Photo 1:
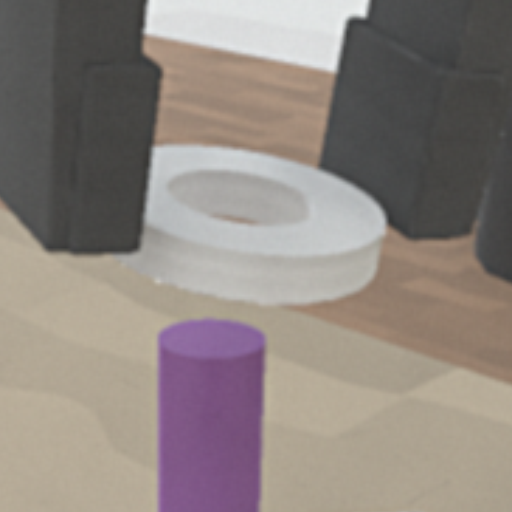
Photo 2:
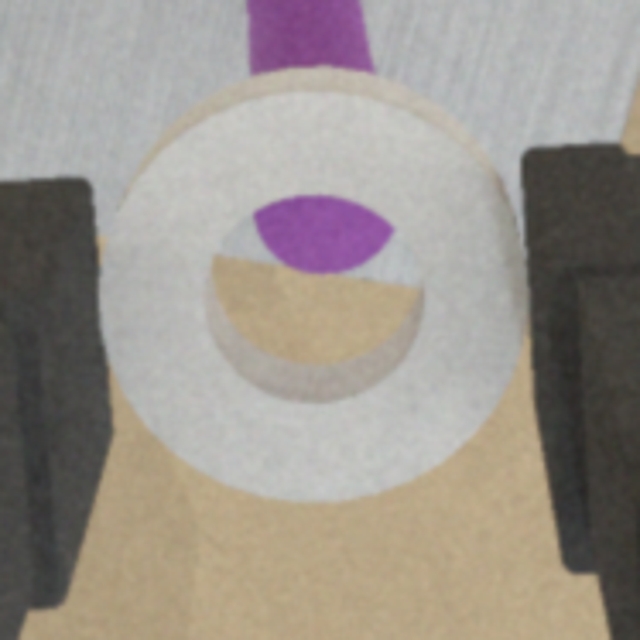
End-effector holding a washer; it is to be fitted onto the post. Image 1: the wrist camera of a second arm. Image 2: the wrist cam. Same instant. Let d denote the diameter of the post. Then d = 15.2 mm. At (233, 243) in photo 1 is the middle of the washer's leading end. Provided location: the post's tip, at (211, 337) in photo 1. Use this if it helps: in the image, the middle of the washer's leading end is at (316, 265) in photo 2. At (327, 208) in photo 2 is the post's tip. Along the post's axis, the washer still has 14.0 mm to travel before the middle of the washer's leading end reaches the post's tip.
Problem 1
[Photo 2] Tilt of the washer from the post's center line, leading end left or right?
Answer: right

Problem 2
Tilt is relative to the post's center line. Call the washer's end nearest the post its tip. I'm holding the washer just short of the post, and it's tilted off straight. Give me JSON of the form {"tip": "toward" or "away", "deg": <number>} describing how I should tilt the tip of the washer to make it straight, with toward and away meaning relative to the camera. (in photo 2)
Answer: {"tip": "toward", "deg": 7}

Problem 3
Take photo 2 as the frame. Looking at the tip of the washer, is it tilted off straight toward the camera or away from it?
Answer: Away

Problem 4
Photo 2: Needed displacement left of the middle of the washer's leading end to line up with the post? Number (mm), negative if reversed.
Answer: -1.6

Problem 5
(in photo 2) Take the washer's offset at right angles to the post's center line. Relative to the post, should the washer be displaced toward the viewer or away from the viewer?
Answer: Away from the viewer

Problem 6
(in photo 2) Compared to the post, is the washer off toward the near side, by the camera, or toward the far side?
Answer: Toward the near side, 2.8 mm.
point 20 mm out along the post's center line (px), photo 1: (213, 195)
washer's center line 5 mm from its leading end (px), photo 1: (239, 207)
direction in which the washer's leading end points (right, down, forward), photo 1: [-0.15, 0.84, 0.52]
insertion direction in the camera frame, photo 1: [-0.02, 0.88, 0.47]
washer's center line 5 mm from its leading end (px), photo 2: (314, 291)
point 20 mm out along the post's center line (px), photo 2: (341, 328)
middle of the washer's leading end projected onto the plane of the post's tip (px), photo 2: (309, 185)
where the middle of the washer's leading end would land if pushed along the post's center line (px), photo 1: (231, 342)

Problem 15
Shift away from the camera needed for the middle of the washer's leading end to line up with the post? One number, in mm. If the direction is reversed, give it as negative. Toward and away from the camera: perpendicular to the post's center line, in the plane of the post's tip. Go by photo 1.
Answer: 1.7

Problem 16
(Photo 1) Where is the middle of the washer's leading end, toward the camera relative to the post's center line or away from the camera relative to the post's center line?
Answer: toward

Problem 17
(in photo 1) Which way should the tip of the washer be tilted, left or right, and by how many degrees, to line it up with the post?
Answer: Right, 8 degrees

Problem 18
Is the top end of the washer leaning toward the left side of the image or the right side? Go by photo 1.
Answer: Right side
